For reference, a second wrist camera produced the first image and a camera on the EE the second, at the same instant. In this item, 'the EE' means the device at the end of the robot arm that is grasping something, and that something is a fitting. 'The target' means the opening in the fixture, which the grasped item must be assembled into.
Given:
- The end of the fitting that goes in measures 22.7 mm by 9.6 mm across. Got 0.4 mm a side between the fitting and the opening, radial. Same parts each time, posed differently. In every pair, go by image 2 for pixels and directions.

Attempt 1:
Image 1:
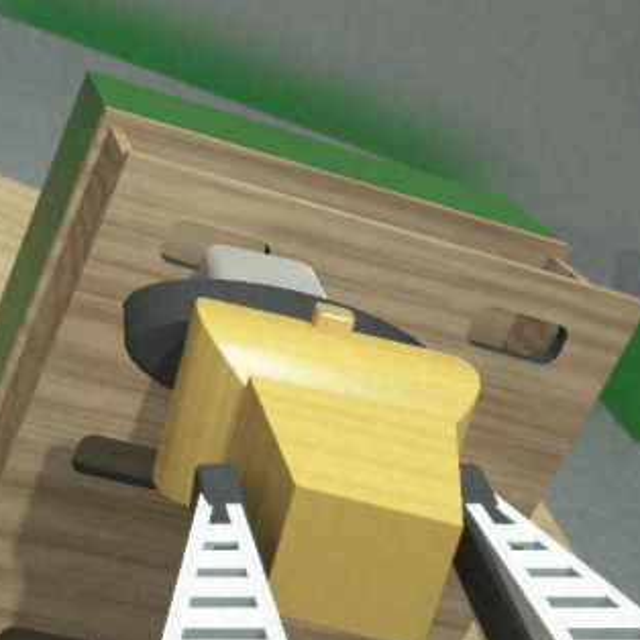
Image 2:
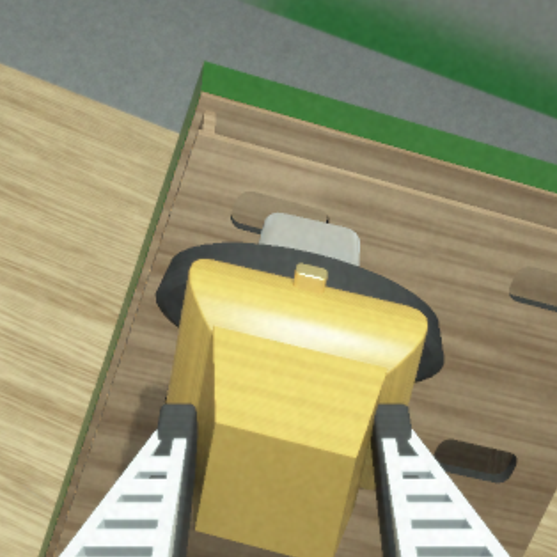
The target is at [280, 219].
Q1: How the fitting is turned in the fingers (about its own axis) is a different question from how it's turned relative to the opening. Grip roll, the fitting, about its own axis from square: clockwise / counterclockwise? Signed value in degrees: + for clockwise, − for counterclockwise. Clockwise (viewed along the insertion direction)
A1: 11
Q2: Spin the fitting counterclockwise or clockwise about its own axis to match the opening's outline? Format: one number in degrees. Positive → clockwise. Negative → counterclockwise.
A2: 8
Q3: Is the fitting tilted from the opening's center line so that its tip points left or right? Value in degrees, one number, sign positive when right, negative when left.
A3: 10
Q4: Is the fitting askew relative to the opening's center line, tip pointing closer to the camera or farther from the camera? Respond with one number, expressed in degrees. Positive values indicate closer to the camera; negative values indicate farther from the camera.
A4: -5
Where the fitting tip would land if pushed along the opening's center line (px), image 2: [308, 225]
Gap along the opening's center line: 0.0052 m

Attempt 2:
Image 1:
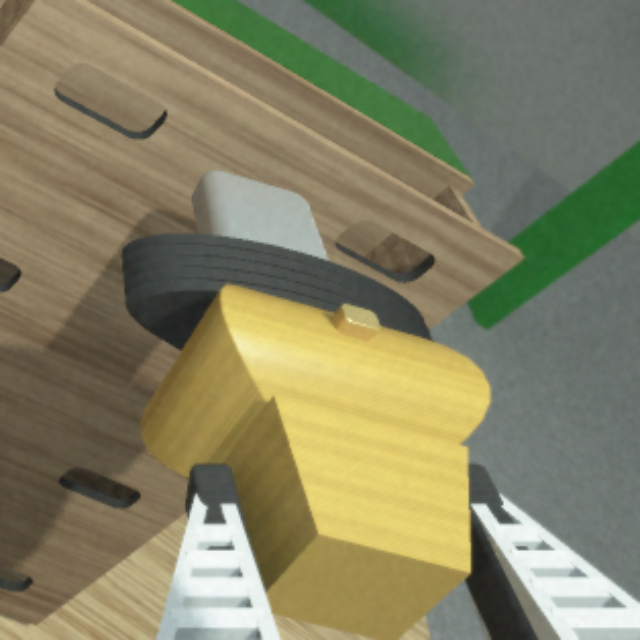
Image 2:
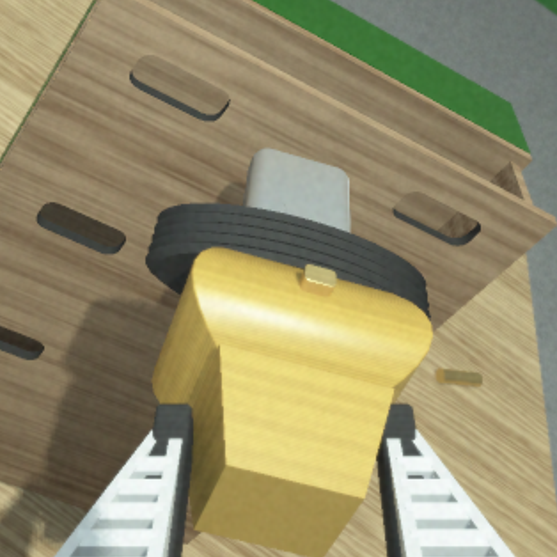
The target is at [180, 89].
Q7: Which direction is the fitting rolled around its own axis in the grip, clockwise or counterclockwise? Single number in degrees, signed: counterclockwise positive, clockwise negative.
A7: -17
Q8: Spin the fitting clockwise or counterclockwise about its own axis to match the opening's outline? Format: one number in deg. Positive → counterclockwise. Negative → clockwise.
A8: -15
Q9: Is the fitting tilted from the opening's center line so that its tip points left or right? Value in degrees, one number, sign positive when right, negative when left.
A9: 2
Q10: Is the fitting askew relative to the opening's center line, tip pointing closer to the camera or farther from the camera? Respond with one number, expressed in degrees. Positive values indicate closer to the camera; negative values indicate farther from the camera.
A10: 0
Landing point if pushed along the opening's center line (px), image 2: [299, 145]
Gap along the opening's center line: 0.0091 m

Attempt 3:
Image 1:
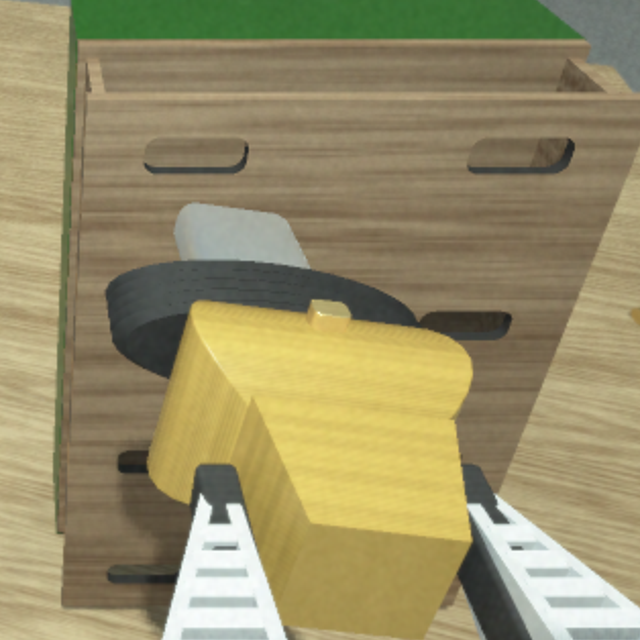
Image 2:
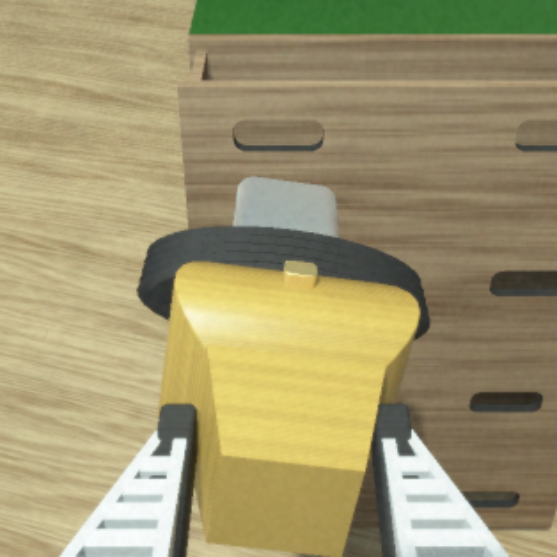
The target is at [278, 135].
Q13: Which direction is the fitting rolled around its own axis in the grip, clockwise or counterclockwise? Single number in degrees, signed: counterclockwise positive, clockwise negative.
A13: -9
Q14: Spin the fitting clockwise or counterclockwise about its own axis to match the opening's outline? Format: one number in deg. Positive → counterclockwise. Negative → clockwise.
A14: 9
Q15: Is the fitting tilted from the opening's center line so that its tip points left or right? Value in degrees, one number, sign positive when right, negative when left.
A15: 0
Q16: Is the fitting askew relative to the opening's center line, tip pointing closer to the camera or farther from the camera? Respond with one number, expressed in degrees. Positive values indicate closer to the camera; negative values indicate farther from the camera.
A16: -5
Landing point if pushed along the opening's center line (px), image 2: [285, 133]
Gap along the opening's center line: 0.0235 m

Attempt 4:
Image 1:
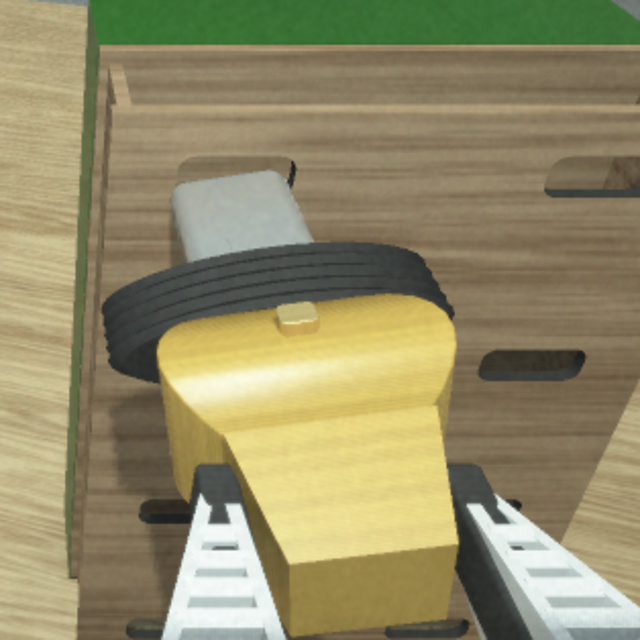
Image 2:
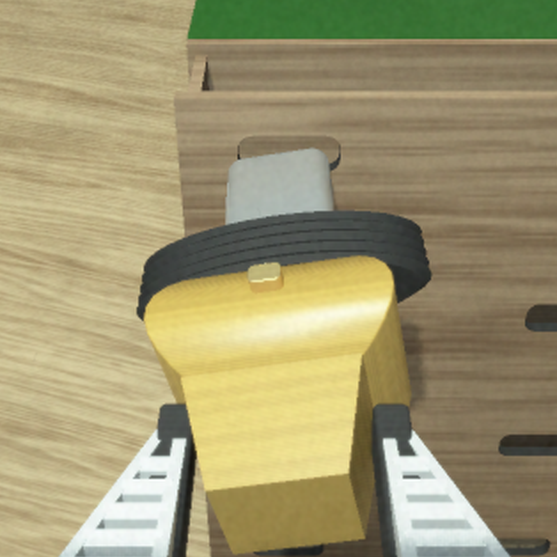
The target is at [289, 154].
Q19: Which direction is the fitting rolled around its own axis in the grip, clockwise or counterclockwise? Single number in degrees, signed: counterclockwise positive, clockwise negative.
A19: 10
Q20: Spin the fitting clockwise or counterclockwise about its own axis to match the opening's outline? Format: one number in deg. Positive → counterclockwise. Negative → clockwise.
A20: -10
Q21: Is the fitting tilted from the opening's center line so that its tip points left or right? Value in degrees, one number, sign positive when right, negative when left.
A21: -1
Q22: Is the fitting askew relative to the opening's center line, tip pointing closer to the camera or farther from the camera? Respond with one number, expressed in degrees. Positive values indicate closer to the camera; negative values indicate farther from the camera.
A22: 3
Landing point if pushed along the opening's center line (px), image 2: [279, 160]
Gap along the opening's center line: 0.0029 m
